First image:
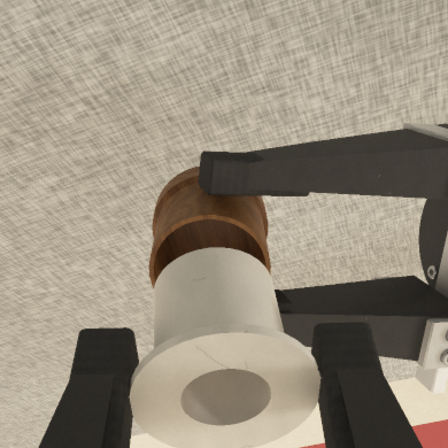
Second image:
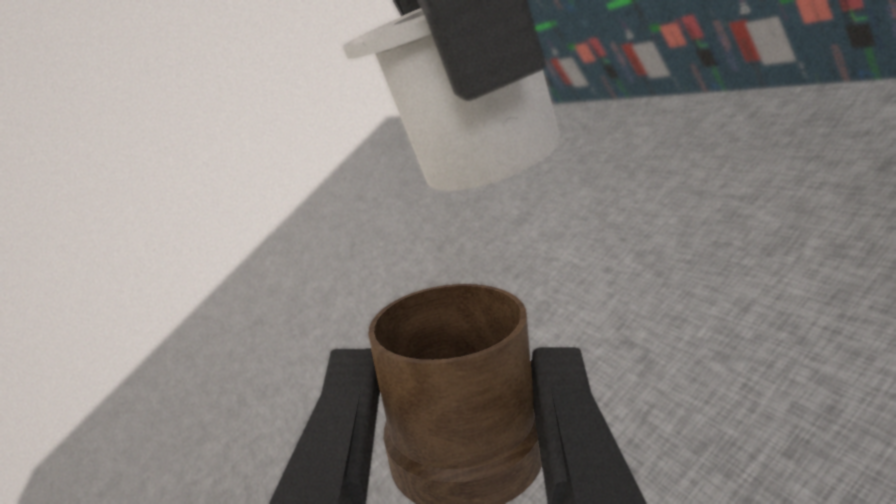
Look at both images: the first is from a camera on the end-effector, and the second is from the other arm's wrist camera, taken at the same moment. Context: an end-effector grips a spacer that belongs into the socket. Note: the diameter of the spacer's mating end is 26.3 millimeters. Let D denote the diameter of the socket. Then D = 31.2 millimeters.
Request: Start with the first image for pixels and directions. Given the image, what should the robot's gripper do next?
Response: Tilt the spacer's back end 5° to the left and 13° toward the viewer, pivoting on its leading end. Move the spacer 12.7 mm away from the viewer. Then push it straight in.
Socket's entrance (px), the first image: (209, 270)
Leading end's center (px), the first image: (213, 293)
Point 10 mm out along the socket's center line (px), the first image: (209, 289)
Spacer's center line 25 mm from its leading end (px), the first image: (224, 386)
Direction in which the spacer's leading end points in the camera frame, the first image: [-0.07, -0.60, 0.79]
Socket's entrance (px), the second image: (446, 318)
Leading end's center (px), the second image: (491, 156)
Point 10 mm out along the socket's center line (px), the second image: (440, 275)
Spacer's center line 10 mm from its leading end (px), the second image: (474, 106)
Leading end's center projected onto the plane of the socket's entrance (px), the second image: (506, 311)
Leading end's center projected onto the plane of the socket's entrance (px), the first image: (213, 229)
